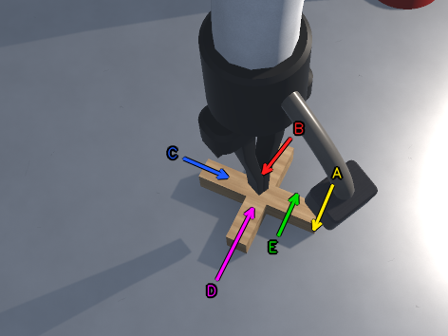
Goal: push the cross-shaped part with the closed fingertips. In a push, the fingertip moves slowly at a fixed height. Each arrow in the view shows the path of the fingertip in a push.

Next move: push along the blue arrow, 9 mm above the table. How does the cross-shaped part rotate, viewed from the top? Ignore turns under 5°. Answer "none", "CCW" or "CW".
none
